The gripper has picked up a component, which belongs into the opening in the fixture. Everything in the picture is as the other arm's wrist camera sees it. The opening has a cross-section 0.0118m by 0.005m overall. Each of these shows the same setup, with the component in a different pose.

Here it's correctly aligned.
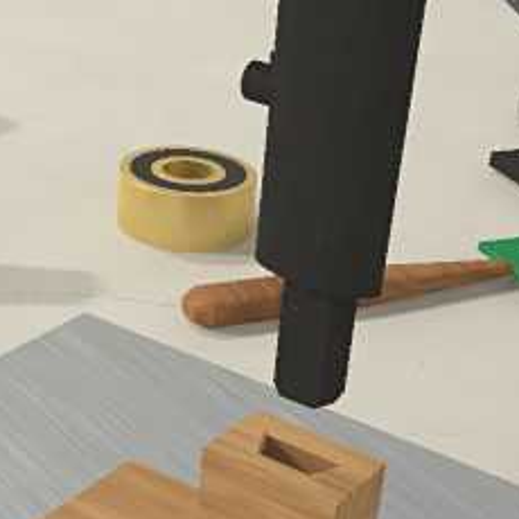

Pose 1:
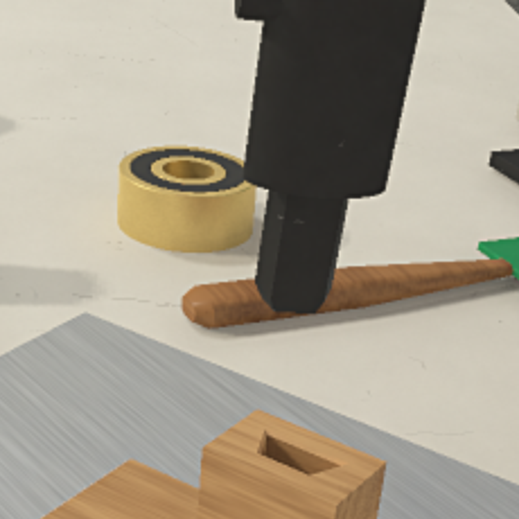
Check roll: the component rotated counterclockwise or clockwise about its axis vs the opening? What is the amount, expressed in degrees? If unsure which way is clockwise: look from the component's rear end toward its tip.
40° counterclockwise
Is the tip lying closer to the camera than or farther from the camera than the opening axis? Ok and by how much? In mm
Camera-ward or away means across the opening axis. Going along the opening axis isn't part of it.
4 mm farther
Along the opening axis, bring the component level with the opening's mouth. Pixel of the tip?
(278, 435)

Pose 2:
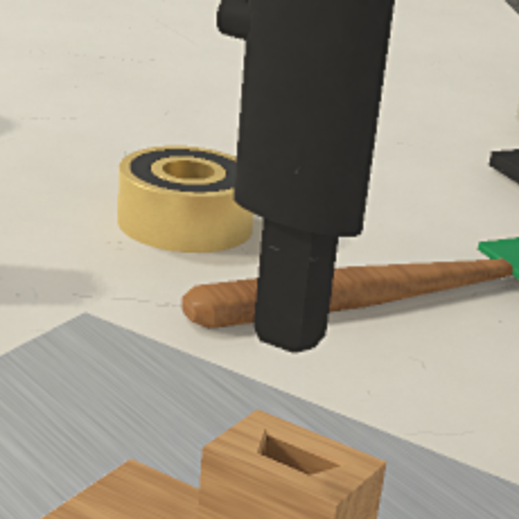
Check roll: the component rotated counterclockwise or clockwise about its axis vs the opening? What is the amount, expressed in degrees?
2° counterclockwise
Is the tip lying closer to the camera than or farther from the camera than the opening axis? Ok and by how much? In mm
2 mm farther
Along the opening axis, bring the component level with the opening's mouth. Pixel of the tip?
(271, 444)

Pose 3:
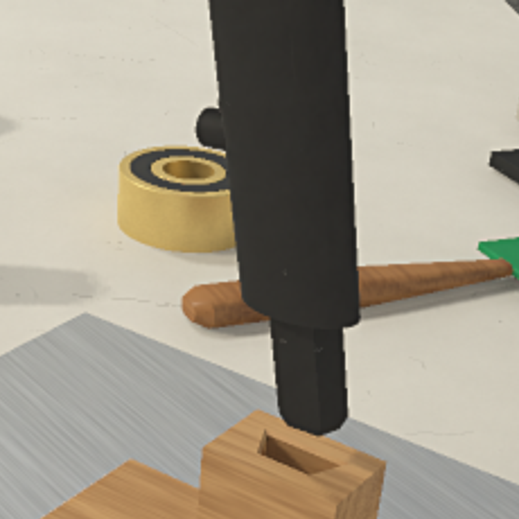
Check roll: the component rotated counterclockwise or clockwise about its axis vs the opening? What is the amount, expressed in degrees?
6° clockwise
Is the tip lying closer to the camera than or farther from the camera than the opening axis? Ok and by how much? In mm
1 mm closer
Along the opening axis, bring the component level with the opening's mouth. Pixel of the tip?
(305, 459)

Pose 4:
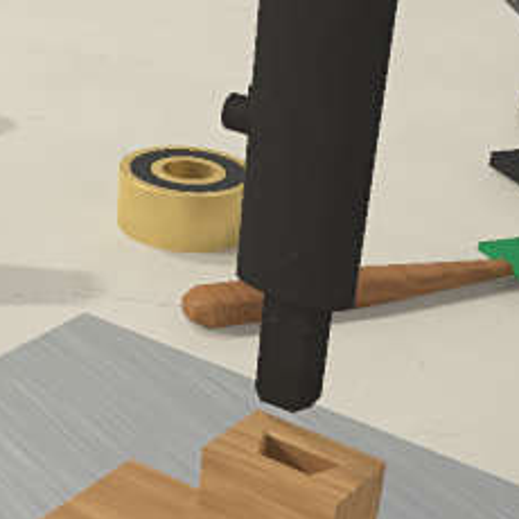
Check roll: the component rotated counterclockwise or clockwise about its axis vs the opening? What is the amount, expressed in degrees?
3° counterclockwise
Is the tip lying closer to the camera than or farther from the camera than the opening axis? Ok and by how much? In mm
11 mm farther
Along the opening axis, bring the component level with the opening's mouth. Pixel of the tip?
(280, 412)

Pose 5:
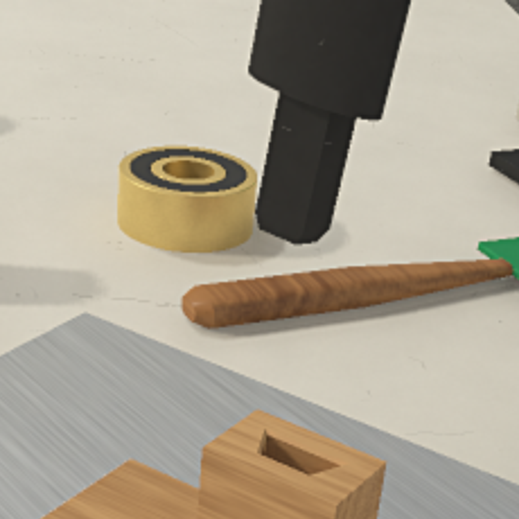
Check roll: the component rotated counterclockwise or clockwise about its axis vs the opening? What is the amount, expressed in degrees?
2° counterclockwise
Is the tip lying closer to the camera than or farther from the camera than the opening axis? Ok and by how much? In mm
3 mm farther
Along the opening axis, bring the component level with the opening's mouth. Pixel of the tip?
(261, 440)

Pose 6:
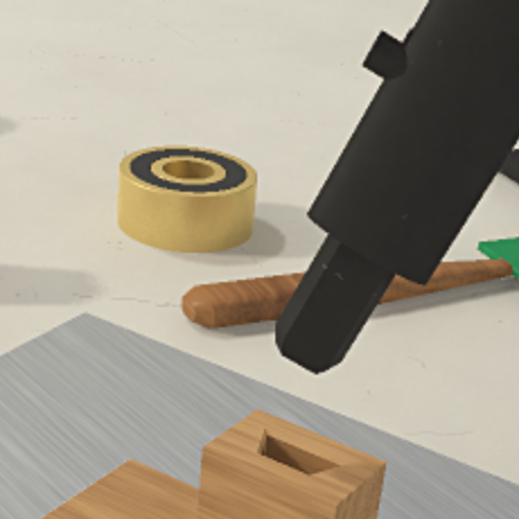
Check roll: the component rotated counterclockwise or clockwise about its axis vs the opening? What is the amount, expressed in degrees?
24° counterclockwise
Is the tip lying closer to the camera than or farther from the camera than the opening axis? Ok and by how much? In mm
5 mm farther
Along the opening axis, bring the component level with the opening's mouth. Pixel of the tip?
(290, 436)

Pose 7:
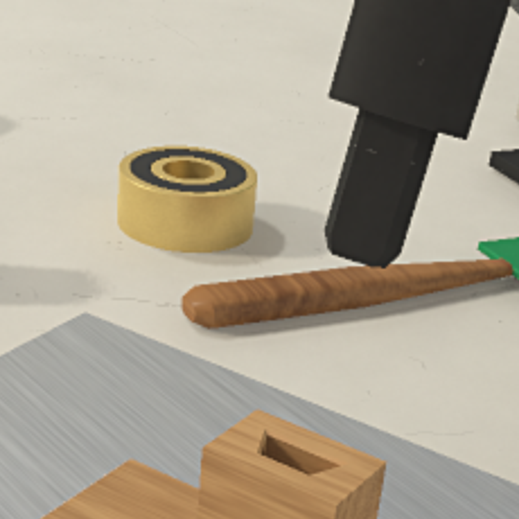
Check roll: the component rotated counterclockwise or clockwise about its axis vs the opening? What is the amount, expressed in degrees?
15° counterclockwise
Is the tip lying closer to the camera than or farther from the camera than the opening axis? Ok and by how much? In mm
3 mm farther
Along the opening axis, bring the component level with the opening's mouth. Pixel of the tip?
(328, 445)
